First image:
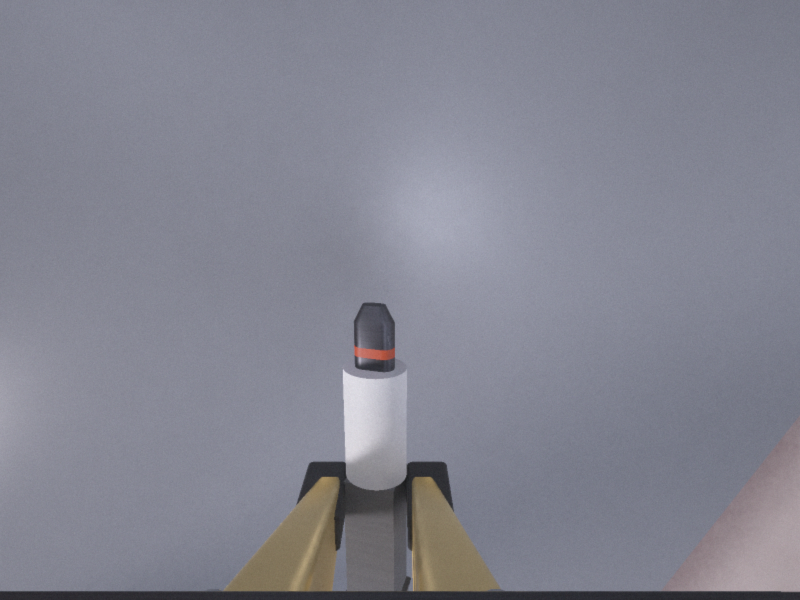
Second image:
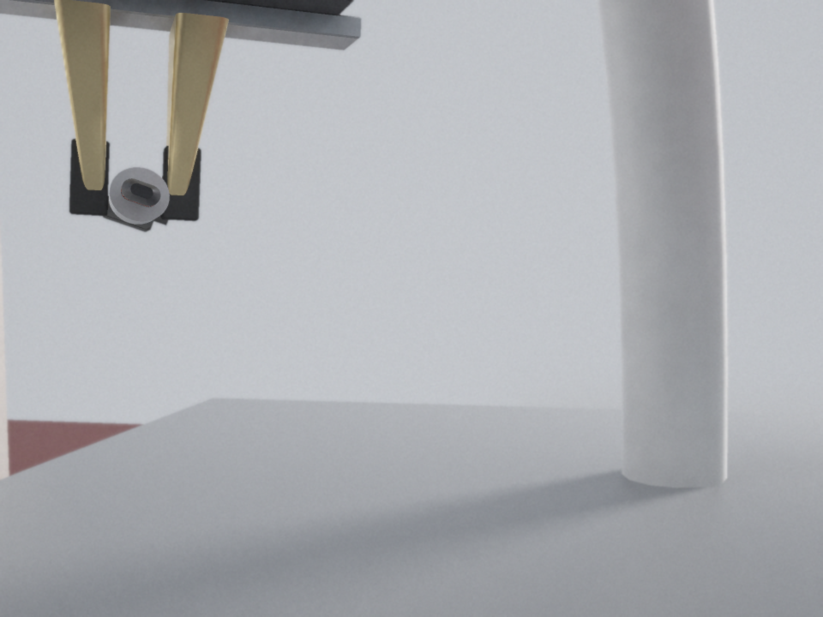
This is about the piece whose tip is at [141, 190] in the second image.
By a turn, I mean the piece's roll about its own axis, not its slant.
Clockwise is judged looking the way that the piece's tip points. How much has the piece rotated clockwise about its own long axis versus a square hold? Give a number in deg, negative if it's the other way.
-17
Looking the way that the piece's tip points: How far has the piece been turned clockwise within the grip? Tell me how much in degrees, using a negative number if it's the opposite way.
-17
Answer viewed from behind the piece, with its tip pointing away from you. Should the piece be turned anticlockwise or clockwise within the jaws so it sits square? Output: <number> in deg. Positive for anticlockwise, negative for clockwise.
-17
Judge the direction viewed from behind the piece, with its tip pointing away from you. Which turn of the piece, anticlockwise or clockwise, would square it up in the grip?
clockwise
